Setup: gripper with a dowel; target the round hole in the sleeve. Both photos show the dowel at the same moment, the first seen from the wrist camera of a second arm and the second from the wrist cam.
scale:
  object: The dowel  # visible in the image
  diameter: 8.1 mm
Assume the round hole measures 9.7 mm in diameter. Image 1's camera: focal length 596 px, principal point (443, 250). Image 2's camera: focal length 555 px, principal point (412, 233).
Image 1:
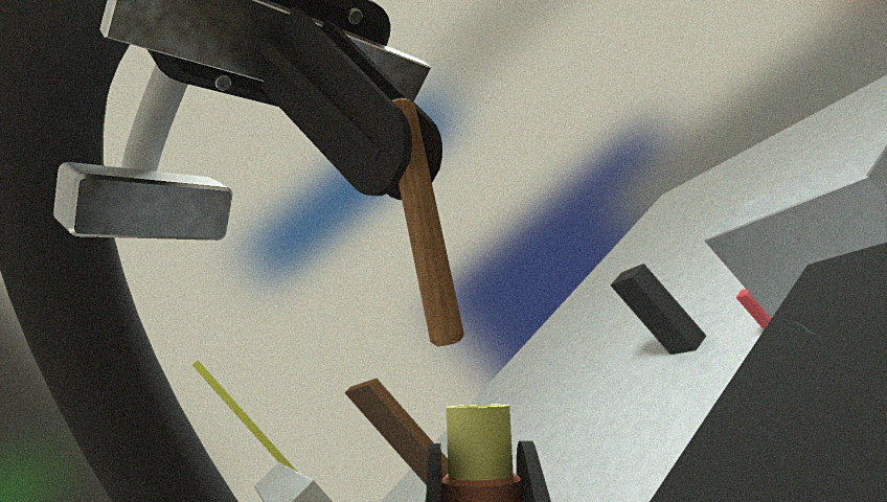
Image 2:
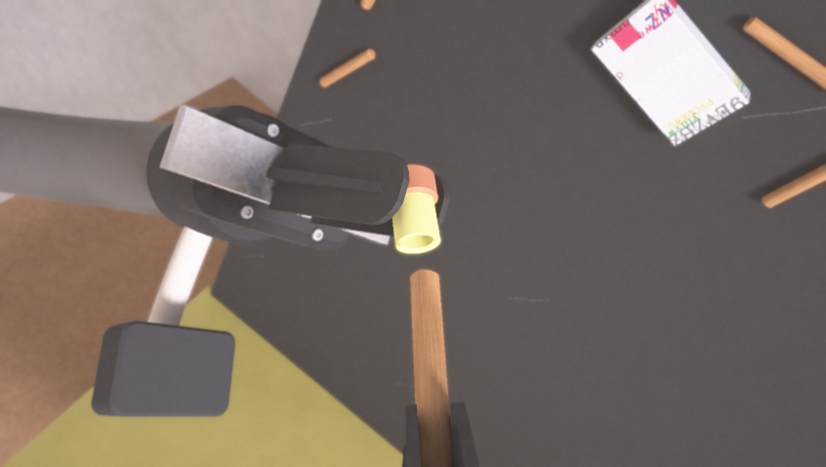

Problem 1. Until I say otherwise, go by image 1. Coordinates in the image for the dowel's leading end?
(448, 343)
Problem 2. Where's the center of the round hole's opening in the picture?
(477, 405)
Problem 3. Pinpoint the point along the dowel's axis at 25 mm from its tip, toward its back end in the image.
(427, 241)
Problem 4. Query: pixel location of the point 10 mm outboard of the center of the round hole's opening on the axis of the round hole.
(475, 358)
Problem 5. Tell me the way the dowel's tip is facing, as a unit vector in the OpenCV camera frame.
[0.20, 0.95, -0.25]
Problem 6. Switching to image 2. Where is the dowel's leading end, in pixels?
(424, 274)
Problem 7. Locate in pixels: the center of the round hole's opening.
(417, 243)
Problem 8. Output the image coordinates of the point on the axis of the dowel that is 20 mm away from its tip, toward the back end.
(428, 339)
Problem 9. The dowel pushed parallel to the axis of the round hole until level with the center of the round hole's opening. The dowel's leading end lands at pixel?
(418, 231)
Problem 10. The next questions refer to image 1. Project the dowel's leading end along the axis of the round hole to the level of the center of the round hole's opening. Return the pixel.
(450, 405)
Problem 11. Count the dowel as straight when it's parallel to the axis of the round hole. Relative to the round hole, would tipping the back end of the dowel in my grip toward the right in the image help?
Yes
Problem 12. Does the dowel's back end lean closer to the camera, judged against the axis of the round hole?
No
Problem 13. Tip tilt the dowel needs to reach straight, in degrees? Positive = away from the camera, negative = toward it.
+2°
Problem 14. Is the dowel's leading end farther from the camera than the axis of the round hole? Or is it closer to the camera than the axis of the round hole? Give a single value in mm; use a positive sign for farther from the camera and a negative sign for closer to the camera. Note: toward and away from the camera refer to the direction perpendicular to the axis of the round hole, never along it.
5.3
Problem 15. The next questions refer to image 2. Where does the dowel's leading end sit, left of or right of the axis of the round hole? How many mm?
0.5 mm right
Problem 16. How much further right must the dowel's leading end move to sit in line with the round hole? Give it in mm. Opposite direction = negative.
-0.5
